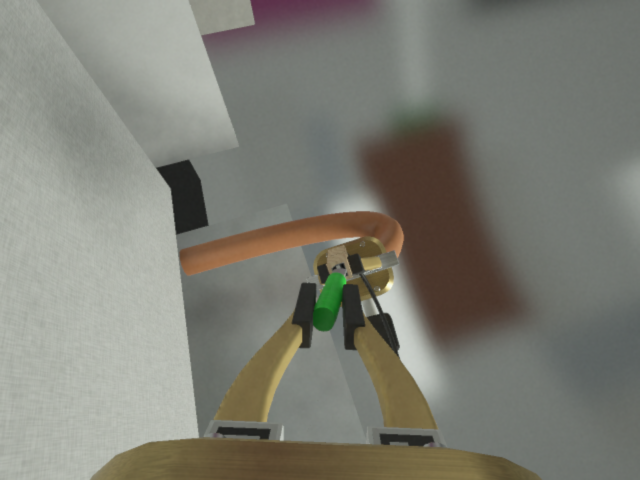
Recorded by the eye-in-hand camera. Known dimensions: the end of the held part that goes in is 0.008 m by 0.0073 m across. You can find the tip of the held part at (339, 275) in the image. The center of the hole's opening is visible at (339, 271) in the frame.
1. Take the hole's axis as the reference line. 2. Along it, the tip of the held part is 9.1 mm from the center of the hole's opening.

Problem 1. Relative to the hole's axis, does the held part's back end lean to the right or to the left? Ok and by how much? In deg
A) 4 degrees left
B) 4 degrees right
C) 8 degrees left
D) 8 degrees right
C
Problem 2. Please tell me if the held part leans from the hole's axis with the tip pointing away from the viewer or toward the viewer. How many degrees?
away, 1 degree
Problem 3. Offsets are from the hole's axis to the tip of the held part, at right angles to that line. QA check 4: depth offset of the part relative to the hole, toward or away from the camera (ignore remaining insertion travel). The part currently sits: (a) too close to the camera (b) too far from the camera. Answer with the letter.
a
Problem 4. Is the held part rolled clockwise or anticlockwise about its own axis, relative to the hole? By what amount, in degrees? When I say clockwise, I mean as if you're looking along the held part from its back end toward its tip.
clockwise, 21 degrees
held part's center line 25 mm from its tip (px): (333, 292)
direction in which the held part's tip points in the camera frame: [0.17, -0.24, 0.95]
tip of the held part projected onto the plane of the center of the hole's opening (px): (339, 269)
